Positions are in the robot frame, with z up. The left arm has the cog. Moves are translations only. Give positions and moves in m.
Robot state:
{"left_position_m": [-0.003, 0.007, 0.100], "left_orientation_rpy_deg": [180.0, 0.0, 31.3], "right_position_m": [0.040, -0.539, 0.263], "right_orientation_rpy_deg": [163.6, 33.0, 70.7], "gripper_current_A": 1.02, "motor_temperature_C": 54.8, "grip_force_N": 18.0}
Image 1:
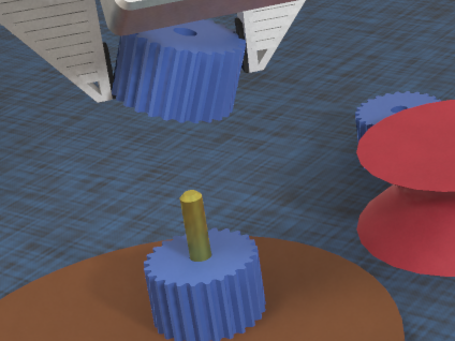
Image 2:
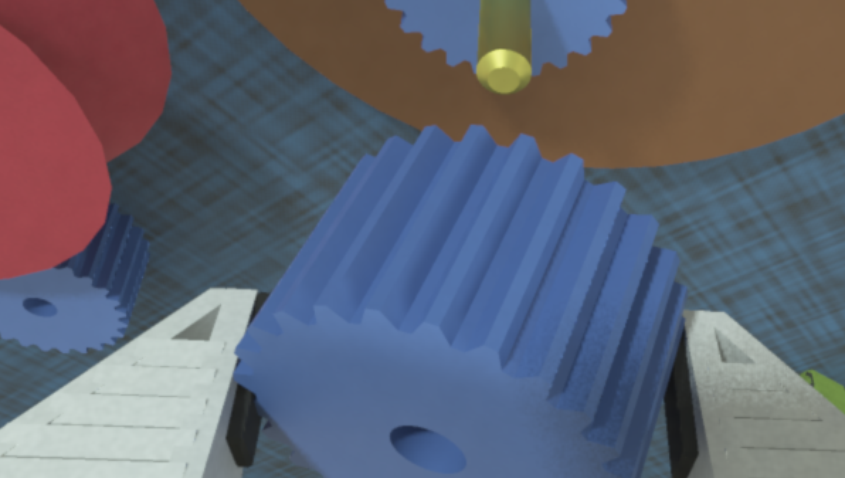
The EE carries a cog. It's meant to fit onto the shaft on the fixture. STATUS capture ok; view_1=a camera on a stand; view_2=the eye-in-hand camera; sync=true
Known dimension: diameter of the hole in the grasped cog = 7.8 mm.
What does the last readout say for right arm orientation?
[163.6, 33.0, 70.7]

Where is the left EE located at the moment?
[-0.003, 0.007, 0.100]

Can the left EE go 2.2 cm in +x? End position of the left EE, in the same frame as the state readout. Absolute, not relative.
[0.019, 0.007, 0.100]
